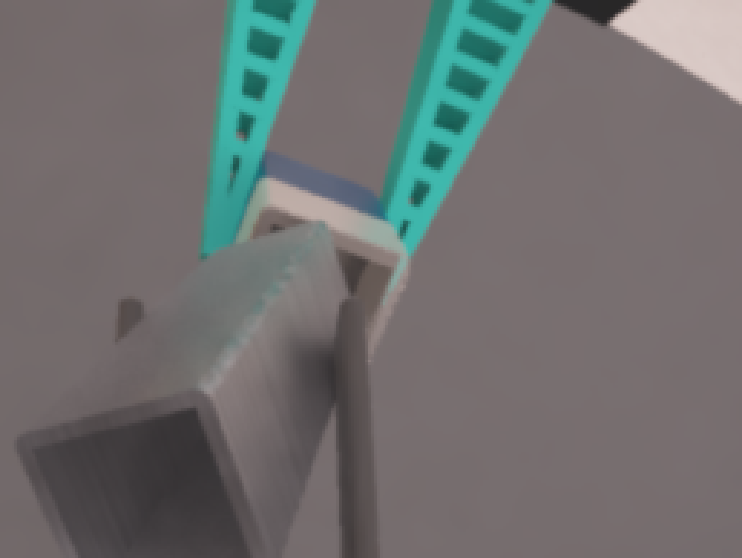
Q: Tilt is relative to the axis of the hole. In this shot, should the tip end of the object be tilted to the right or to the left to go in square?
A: It should be tilted to the left.

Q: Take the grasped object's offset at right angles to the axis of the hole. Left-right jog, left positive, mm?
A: -4 mm

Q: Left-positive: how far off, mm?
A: 4 mm

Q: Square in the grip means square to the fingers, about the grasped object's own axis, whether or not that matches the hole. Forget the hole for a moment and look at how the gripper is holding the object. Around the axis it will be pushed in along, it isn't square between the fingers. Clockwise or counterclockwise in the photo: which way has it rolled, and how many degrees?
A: counterclockwise, 19 degrees

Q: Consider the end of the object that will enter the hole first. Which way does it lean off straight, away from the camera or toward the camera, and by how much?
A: Away from the camera, 6°

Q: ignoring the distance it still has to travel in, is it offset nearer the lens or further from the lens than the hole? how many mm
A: nearer the lens, 4 mm
